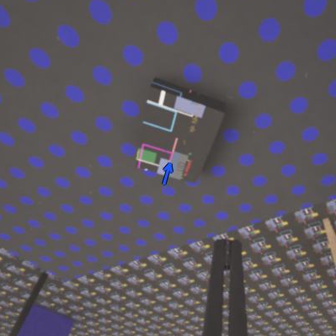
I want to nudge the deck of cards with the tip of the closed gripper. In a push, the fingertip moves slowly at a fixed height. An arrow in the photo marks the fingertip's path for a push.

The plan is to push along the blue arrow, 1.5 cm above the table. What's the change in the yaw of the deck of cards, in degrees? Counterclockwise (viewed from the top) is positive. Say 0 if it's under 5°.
0
